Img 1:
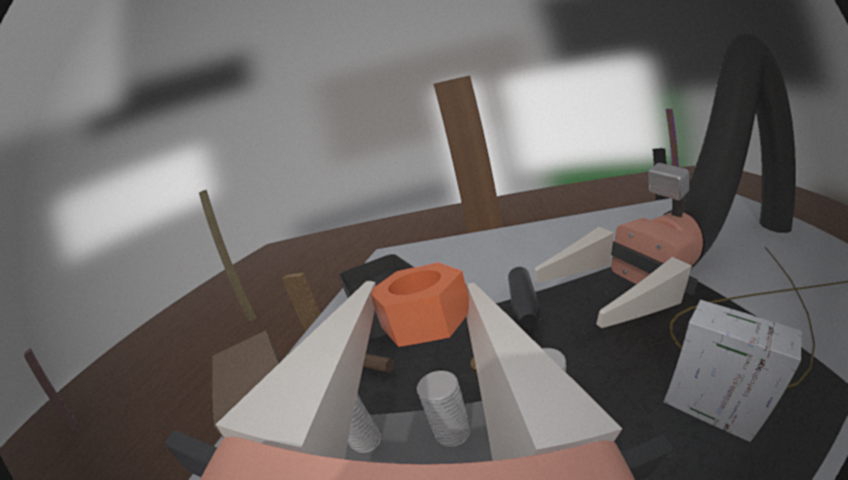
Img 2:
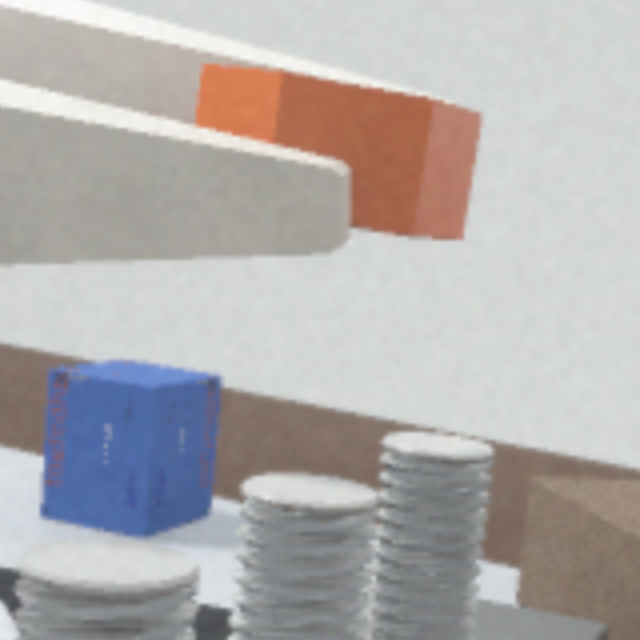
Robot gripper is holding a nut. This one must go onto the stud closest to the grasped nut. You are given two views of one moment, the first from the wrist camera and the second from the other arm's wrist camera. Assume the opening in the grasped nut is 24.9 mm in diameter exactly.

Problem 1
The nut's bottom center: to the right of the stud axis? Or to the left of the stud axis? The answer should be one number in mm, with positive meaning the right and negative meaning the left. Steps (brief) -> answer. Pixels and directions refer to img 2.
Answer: Bottom at (326, 219), stud at (311, 488)
Gap along the axis ≈ 44.4 mm
Pushed straight on, it lands at (301, 492)
Its miss has a component of 10.2 px to the left
Scale that way ≈ 6.08 px/mm
Offset = 10.2 / 6.08 = 1.7 mm
So: -1.7
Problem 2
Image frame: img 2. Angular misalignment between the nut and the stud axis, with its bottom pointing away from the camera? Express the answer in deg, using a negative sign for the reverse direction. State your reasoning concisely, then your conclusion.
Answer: If it were straight, the nut would be seen about 88° from end-on
It's seen about 88° from end-on
Its back end leans 88 - 88 = 0°
So: 0
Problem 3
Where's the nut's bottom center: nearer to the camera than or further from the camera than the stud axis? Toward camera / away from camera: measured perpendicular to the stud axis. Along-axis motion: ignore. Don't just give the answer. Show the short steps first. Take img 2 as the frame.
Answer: Img 2: bottom at (326, 219), stud at (311, 488)
Img 1: bottom at (425, 319), stud at (436, 384)
Let g be the gap along the axis, d the offset away from img 2's camera, and s the offset to the right in img 2
s ≈ -1.7 mm
In img 2 it looks 42.6 mm out along the axis: 0.98 g + 0.21 d = 42.6
In img 1 it looks 4.1 mm across the axis (right is positive): -0.98 d - 0.21 s = 4.1
Solving: g = 44.3 mm, d = -3.8 mm
So: nearer
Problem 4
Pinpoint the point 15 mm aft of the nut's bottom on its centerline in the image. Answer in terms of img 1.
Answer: (417, 292)
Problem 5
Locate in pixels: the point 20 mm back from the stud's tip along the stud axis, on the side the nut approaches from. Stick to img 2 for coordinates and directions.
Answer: (323, 369)
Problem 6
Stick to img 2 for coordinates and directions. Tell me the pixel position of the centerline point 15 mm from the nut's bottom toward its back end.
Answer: (340, 123)
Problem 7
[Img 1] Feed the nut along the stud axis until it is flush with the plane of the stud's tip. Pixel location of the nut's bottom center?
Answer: (444, 383)
